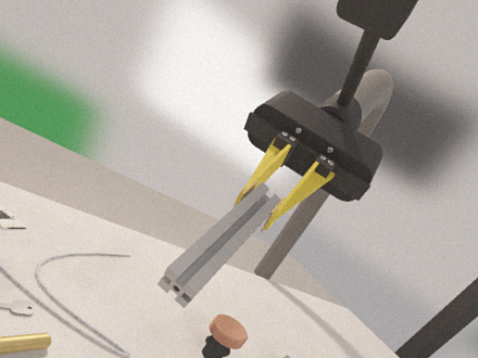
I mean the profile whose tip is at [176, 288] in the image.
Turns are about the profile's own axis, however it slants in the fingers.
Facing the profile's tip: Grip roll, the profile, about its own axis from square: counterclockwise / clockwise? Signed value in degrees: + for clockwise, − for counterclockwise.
11
